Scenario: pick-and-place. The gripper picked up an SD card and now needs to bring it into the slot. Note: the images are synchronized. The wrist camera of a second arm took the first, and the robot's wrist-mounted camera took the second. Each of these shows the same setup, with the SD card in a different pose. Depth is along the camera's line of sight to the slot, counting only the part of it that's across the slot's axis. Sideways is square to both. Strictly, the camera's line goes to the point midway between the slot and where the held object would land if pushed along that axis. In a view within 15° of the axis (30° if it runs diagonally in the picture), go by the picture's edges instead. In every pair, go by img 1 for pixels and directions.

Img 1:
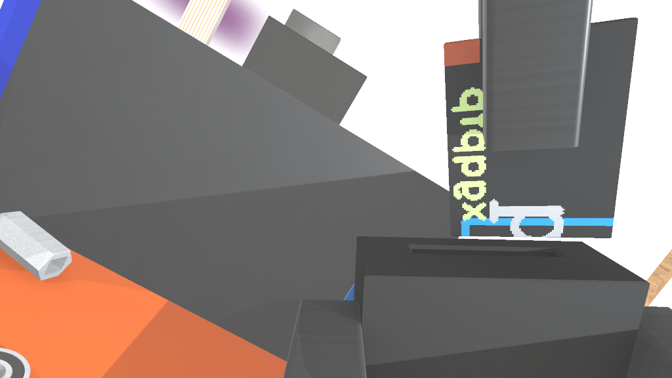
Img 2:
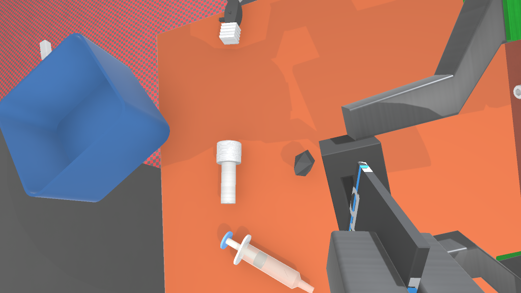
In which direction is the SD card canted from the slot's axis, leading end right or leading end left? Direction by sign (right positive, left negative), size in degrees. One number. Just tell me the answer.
+6
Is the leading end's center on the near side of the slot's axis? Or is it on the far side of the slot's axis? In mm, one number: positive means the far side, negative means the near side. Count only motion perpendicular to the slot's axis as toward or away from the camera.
+2.7
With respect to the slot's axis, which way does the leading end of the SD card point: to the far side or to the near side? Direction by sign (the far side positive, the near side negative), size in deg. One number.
+10

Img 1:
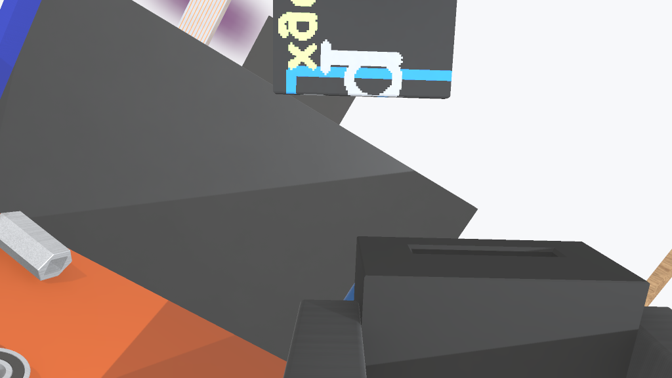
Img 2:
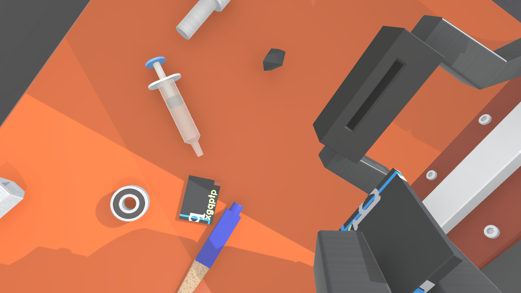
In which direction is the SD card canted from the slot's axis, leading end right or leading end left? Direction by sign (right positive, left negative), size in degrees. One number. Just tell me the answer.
+2
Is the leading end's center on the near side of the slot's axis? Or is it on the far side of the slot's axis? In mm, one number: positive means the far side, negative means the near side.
-11.7
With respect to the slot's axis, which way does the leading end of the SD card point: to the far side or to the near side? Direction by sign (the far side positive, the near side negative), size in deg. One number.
-5
